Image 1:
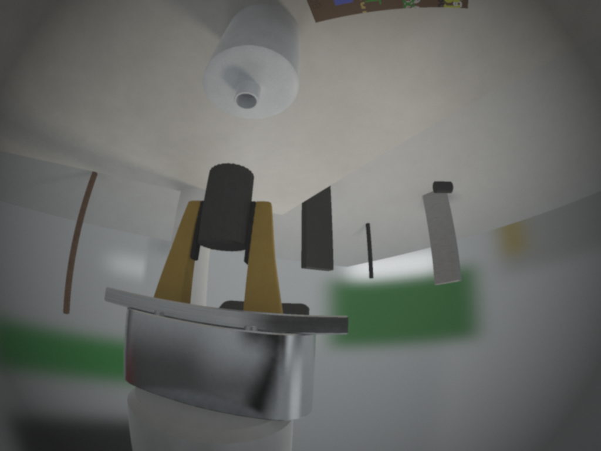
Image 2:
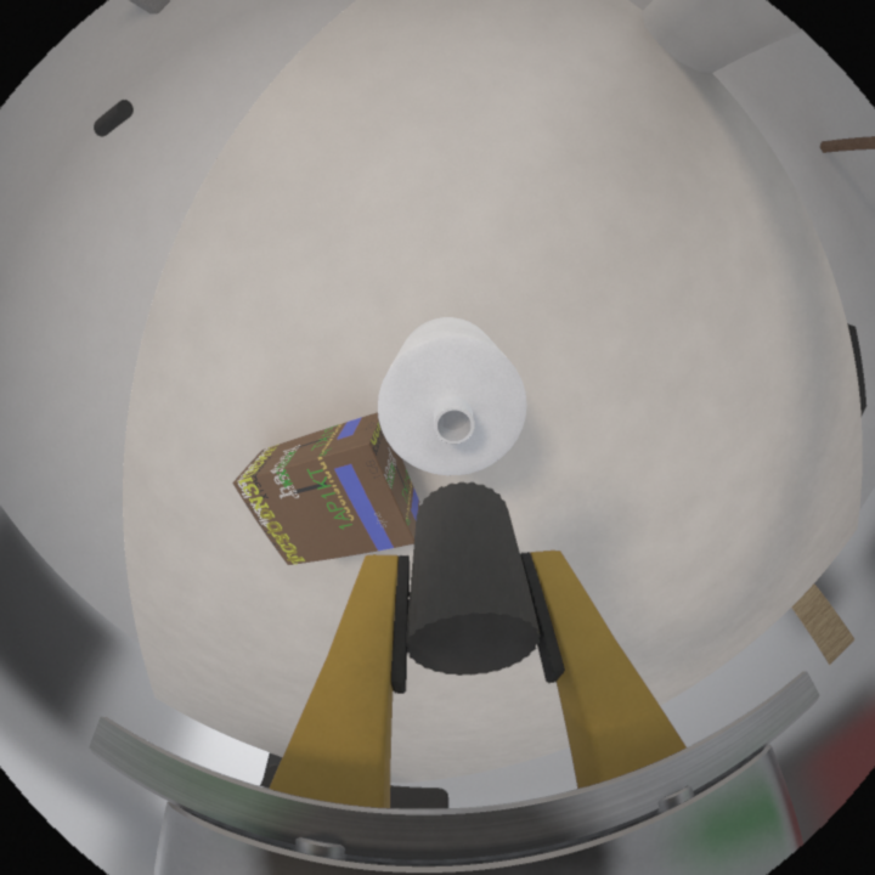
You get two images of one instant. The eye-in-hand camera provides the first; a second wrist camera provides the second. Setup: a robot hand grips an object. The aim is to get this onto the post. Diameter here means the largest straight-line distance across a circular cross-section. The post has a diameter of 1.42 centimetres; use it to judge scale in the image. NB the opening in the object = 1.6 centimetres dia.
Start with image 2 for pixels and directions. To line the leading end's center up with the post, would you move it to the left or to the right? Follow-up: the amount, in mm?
0 mm
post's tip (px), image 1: (246, 101)
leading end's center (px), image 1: (231, 175)
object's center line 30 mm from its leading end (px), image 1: (223, 242)
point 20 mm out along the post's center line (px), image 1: (240, 127)
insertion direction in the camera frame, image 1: [0.01, -0.94, 0.33]
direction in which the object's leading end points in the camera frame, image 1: [0.01, -0.94, 0.33]
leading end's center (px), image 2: (462, 520)
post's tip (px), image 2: (454, 426)
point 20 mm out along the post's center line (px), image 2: (457, 453)
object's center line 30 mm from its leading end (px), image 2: (472, 641)
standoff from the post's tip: 49 mm
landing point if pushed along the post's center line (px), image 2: (454, 427)
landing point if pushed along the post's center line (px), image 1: (246, 100)
